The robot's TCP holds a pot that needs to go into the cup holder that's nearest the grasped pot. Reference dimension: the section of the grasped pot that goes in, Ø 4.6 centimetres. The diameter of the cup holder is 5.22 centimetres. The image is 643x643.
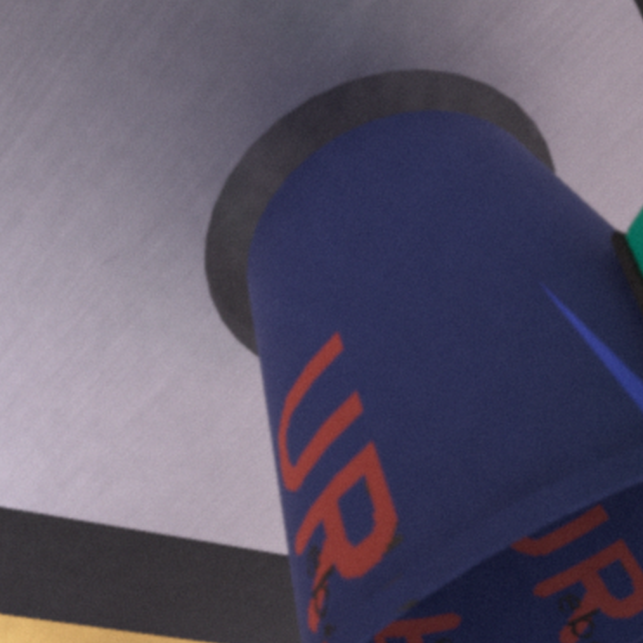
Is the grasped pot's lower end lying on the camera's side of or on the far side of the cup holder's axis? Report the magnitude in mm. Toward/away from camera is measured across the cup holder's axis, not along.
2.5 mm to the far side

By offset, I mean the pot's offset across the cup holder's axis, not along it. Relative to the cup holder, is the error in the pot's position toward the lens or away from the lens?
Away from the lens
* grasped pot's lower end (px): [406, 263]
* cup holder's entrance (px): [393, 255]
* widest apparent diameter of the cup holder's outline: 370 px
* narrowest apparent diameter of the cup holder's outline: 288 px
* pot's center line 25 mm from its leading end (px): [471, 386]
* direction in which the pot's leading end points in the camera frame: [-0.37, -0.77, 0.52]

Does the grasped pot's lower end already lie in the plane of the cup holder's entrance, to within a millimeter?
yes
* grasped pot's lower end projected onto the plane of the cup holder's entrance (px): [406, 262]
